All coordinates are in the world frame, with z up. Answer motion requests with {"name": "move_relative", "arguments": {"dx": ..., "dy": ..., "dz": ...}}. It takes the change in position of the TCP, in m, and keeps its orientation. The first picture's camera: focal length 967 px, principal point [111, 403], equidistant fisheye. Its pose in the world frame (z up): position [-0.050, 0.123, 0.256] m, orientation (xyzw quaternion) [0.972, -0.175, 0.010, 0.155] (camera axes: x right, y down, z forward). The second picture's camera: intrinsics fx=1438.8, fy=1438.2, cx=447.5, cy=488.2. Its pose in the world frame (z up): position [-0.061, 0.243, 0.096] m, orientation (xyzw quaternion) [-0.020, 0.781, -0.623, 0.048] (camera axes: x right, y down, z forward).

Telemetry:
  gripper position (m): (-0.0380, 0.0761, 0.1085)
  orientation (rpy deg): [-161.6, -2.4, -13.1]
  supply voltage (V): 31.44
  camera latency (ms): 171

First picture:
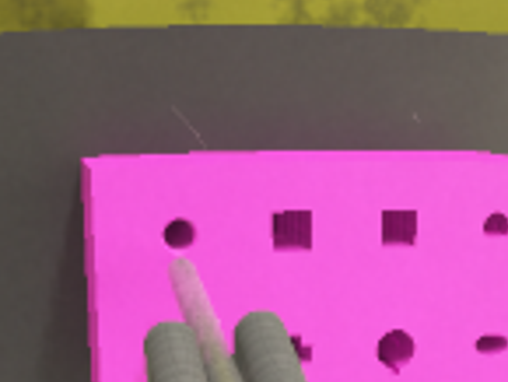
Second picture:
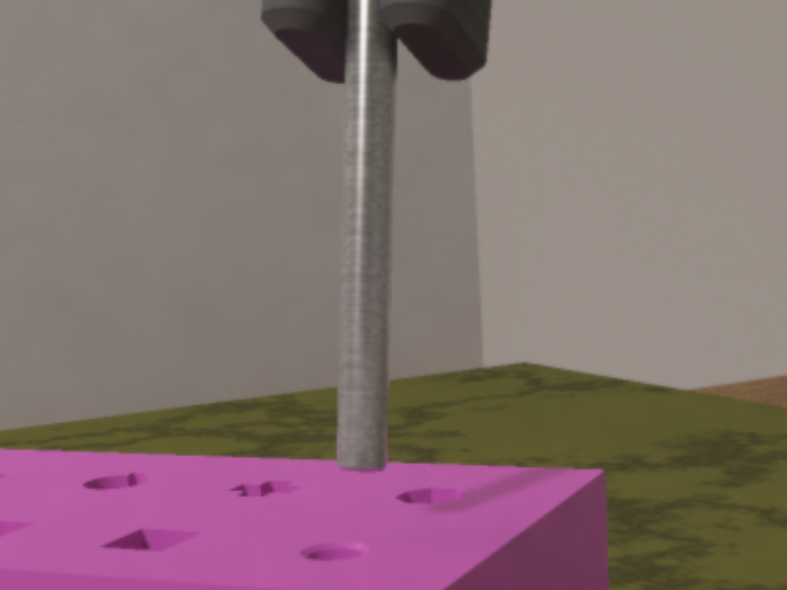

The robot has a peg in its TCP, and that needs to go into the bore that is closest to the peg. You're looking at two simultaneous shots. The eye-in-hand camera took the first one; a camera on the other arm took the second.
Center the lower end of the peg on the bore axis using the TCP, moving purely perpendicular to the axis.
{"name": "move_relative", "arguments": {"dx": 0.0028, "dy": 0.0056, "dz": 0.0000}}

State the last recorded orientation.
[-161.6, -2.4, -13.1]

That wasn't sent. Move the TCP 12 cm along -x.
{"name": "move_relative", "arguments": {"dx": -0.1200, "dy": 0.0000, "dz": 0.0000}}
